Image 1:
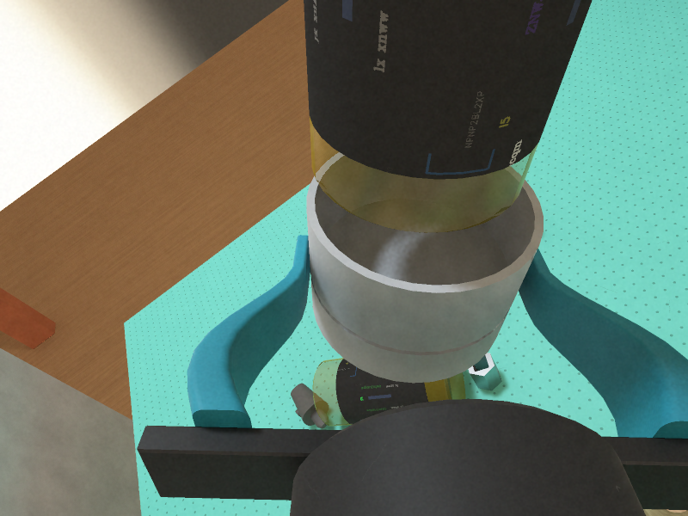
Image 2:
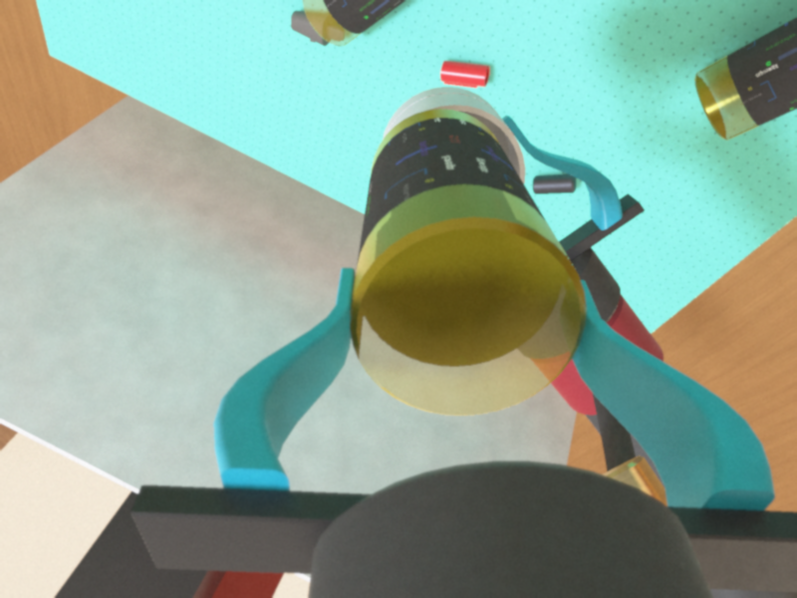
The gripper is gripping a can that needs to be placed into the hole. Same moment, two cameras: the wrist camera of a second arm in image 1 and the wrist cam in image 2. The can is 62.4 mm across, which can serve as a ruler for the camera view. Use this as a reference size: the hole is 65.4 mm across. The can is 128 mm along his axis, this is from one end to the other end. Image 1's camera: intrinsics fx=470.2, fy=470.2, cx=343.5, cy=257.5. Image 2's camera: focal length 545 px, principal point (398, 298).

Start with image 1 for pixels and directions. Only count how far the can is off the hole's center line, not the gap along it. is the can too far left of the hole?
yes
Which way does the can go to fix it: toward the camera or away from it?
Toward the camera, 7.2 mm.
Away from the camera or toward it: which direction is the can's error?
Away from the camera.
